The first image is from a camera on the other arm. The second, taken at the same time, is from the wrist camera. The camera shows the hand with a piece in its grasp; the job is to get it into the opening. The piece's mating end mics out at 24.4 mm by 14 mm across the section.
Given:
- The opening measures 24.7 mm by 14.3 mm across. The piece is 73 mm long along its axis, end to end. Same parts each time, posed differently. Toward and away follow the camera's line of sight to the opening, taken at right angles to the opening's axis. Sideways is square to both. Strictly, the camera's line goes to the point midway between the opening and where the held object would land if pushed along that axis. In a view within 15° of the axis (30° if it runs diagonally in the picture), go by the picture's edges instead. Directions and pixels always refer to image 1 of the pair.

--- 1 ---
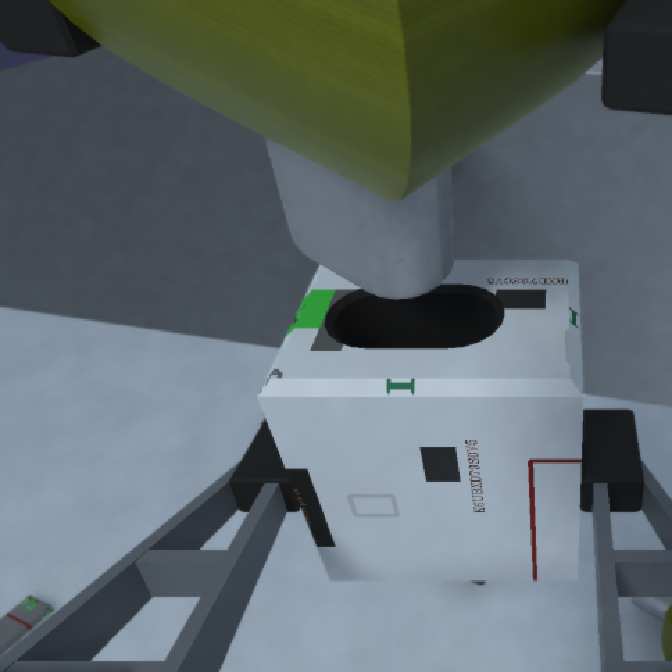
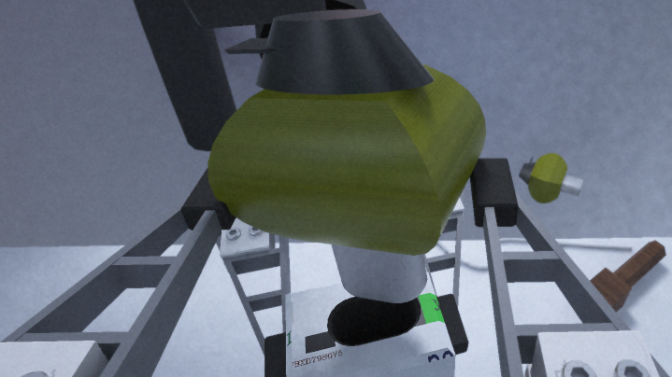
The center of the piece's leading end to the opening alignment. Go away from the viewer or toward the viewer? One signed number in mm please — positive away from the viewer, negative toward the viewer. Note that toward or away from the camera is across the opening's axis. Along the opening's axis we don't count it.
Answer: 0.0

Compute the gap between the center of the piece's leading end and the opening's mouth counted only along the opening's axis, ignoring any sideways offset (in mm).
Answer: 11.9

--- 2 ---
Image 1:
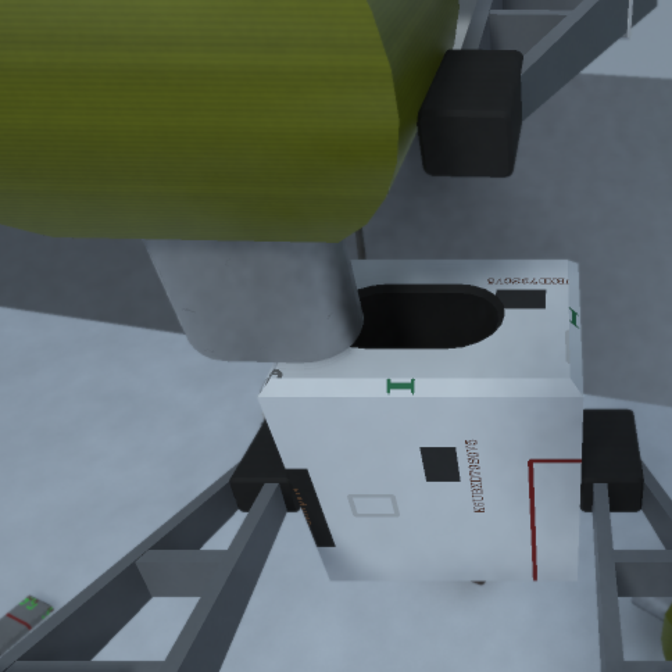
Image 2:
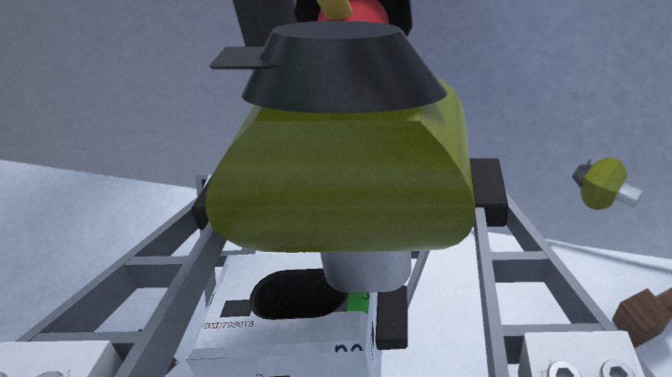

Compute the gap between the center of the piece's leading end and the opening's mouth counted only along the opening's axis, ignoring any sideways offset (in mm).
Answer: 0.7

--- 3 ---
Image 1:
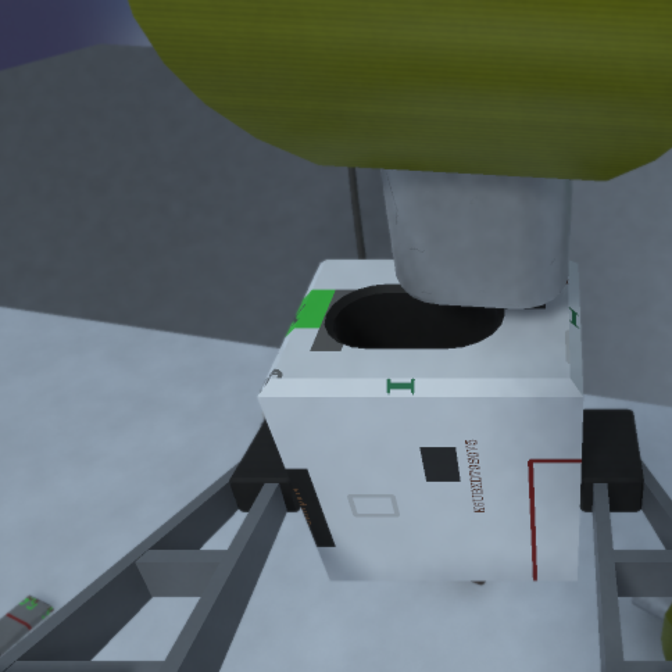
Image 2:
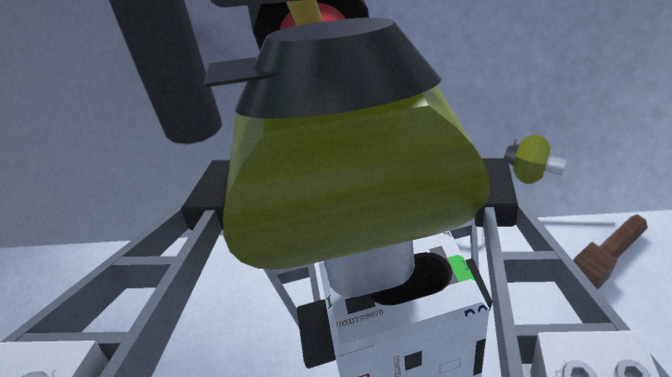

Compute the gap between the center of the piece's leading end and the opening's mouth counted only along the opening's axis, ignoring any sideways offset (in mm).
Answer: 6.2

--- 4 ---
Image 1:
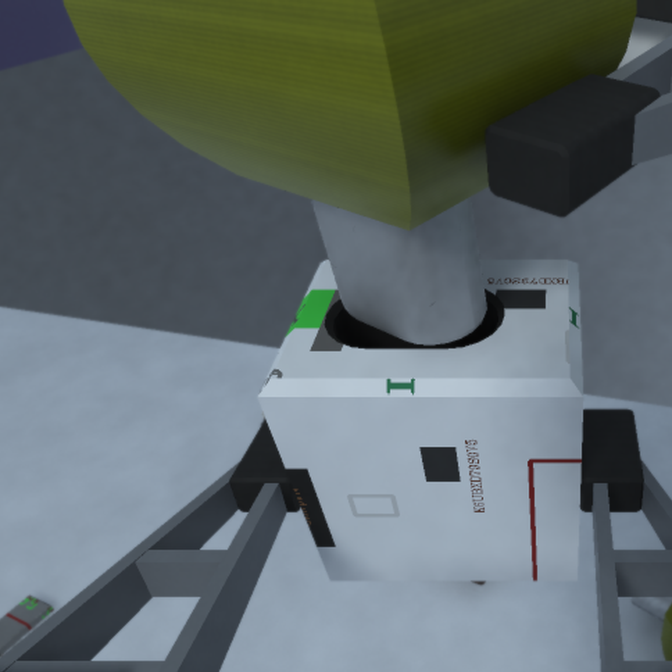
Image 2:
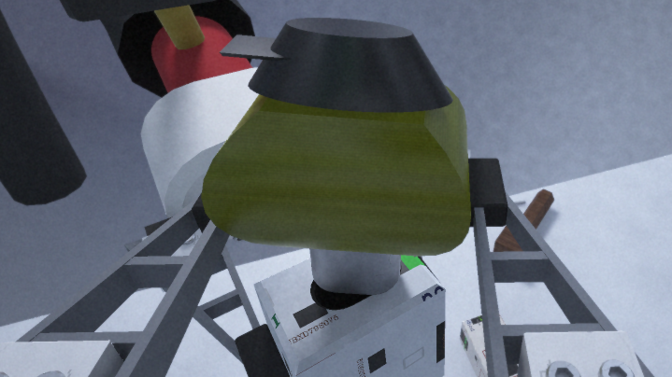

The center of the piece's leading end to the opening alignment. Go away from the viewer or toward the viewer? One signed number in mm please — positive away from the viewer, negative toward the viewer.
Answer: -0.1

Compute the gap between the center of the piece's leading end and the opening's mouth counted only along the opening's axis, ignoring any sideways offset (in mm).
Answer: 1.1

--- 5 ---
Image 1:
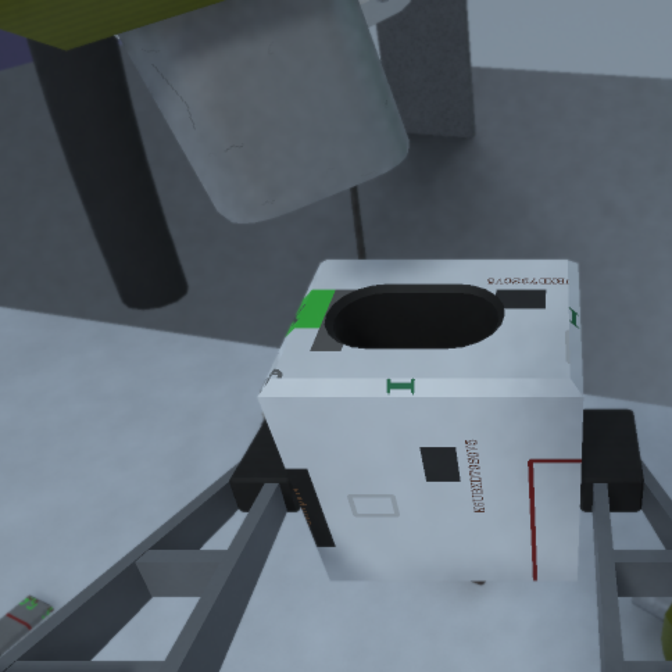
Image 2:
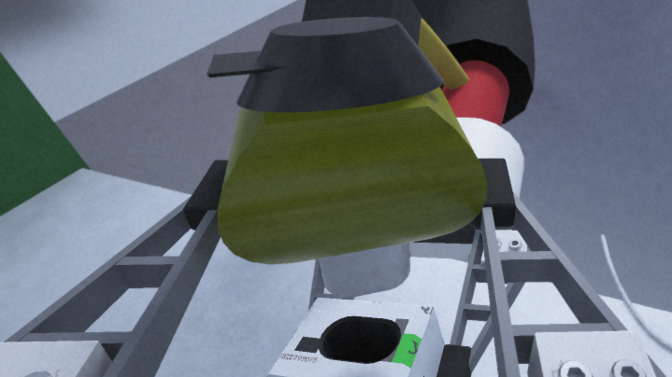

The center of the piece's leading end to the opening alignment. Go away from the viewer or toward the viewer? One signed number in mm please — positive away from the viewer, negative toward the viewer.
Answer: 1.1

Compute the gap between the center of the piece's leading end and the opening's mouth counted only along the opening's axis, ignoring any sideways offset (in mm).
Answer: 23.1
